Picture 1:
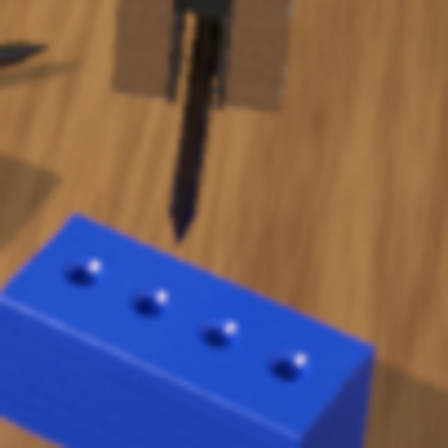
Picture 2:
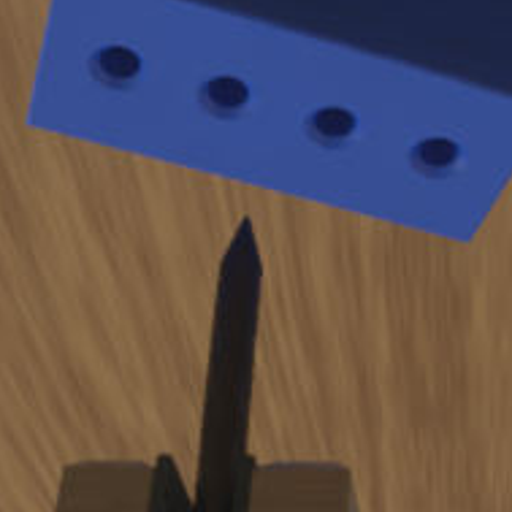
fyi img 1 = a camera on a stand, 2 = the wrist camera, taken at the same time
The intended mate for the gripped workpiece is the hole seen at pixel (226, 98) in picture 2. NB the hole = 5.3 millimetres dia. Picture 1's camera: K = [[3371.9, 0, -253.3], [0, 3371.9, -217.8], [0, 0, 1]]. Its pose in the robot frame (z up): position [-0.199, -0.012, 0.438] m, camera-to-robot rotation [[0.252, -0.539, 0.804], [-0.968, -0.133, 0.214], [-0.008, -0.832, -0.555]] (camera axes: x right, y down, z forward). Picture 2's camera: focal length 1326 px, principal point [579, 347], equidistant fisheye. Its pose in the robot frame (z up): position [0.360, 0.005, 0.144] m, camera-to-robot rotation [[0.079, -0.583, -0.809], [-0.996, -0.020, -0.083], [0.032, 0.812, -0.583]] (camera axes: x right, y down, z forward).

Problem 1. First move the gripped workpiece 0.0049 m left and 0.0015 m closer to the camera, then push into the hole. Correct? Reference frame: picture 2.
Not yet. Swing the gripped workpiece's tail end 2° left, pivoting on its tip. Then make that move, and push it straight in.

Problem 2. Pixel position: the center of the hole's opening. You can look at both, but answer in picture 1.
[149, 302]

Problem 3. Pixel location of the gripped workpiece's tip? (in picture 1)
[178, 244]

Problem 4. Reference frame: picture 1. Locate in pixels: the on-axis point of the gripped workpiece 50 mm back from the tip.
[210, 15]

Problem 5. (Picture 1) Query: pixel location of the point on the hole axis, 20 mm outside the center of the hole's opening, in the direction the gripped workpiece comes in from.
[156, 217]

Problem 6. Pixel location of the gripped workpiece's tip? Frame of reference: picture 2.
[246, 218]

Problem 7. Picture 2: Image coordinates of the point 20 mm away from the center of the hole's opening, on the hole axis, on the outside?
[201, 222]

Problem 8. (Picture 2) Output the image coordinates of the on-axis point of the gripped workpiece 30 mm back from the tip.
[223, 441]

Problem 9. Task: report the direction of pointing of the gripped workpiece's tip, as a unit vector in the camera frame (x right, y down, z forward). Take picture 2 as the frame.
[-0.07, -0.80, 0.59]

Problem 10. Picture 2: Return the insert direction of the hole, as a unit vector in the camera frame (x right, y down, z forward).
[-0.03, -0.81, 0.58]

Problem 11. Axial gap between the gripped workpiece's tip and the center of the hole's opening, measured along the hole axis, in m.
0.0169 m

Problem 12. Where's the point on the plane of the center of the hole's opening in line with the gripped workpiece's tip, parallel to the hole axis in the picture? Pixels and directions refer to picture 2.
[264, 114]

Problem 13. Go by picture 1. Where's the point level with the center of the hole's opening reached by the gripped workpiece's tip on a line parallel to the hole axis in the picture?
[172, 317]

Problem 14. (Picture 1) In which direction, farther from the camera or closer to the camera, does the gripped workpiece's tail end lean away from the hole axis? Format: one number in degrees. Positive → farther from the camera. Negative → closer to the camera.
1

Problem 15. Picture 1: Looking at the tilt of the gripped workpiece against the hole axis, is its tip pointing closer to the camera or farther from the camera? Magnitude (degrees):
Closer, 1°
